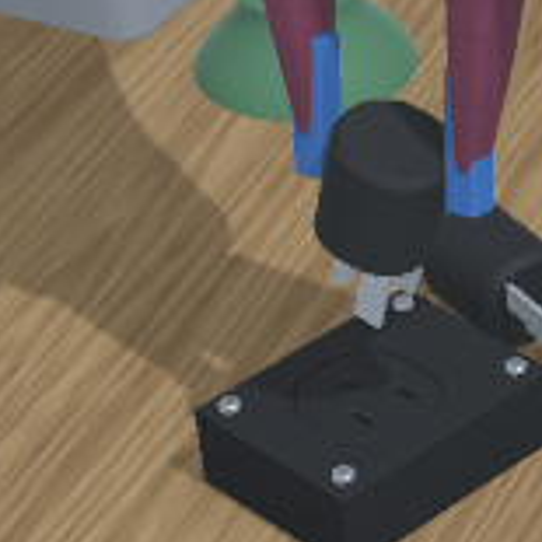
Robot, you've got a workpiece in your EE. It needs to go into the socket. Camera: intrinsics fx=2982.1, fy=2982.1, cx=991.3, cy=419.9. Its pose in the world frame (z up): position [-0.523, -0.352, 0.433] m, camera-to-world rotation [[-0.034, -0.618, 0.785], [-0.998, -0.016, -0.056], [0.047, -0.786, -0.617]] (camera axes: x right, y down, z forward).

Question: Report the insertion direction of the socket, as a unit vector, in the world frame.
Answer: [0.00, 0.00, -1.00]
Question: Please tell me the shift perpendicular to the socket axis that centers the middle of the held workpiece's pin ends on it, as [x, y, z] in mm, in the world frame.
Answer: [1.9, 2.1, 0.0]
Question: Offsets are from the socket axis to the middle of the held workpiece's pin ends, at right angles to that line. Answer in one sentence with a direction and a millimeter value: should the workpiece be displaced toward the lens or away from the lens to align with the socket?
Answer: It should be displaced 2.2 mm away from the lens.
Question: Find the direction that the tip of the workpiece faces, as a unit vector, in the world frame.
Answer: [0.17, 0.24, -0.96]
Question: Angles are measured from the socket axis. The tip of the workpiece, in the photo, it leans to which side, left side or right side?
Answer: left
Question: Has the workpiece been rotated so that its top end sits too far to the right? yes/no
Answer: yes
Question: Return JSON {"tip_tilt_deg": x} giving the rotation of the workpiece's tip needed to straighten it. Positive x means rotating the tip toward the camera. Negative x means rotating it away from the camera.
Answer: {"tip_tilt_deg": 13}
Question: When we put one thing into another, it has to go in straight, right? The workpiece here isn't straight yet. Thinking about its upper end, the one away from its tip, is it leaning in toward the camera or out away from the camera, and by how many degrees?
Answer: In toward the camera, 13 degrees.
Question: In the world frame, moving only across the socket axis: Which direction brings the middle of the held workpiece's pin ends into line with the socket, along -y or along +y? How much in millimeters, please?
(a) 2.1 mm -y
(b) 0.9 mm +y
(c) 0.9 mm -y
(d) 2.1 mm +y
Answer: d
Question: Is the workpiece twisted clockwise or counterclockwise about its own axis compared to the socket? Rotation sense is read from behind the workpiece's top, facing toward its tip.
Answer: Counterclockwise
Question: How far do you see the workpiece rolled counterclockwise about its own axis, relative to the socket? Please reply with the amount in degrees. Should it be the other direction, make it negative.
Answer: +13
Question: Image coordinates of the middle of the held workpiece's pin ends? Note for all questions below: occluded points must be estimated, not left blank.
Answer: (365, 292)
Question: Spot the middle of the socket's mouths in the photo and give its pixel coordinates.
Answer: (367, 394)
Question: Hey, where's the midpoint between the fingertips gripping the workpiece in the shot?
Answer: (393, 191)
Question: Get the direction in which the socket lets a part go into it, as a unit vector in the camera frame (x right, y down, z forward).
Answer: [-0.05, 0.79, 0.62]
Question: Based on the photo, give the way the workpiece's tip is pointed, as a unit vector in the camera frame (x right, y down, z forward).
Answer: [-0.29, 0.64, 0.71]
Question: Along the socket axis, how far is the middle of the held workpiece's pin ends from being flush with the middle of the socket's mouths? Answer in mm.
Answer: 29.6 mm
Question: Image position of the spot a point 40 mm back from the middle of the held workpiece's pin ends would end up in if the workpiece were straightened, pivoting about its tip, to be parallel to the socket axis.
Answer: (349, 135)
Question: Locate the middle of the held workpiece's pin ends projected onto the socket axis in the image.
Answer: (356, 286)
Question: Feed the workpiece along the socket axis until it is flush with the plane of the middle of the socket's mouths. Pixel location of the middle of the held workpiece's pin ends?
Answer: (376, 400)
